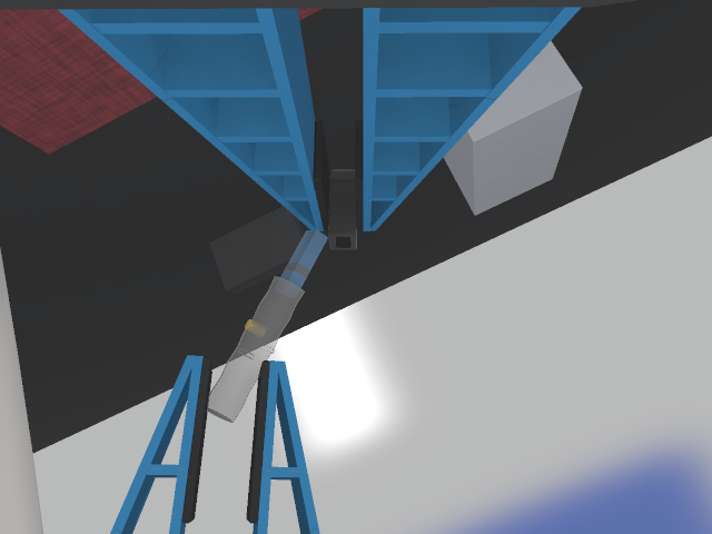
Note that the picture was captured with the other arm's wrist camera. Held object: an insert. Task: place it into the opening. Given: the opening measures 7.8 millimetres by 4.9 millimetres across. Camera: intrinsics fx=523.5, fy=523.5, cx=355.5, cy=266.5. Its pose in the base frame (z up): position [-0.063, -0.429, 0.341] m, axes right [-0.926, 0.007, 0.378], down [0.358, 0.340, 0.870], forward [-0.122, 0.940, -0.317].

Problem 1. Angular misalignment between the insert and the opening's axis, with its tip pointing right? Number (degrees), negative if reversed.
25

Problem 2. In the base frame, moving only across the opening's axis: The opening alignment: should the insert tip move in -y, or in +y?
+y

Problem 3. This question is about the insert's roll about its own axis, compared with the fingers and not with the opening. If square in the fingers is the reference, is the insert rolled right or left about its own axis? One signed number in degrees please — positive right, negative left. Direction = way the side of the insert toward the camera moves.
19

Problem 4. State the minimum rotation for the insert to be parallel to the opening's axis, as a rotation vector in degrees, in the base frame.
[6, -26, -4]

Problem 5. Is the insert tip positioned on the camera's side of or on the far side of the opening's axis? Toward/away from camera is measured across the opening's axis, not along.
camera's side

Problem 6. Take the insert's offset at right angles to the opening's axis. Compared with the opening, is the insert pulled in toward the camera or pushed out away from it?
Pulled in

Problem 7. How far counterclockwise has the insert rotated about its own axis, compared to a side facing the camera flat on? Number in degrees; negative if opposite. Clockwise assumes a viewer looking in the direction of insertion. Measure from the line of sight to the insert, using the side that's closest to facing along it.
-21

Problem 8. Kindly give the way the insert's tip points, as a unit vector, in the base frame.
[-0.75, -0.07, -0.66]

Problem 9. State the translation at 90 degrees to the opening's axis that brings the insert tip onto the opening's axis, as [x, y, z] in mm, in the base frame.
[-6.5, 9.6, 3.4]

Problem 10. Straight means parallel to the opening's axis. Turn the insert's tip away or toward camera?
away

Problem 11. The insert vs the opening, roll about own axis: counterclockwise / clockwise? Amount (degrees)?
clockwise, 36°

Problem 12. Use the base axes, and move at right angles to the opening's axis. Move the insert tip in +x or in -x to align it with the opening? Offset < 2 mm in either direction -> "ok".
-x

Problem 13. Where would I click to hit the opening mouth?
x=342, y=242

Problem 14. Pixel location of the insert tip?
x=317, y=233

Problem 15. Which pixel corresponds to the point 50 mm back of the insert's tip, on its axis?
x=232, y=389

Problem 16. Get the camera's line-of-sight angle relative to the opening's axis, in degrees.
64°

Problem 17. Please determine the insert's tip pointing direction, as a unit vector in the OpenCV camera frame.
[0.45, -0.86, 0.23]

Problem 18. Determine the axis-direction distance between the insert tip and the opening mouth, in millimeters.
2.0 mm

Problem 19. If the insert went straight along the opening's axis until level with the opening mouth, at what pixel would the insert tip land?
x=317, y=228

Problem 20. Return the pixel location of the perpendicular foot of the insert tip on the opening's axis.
x=342, y=248
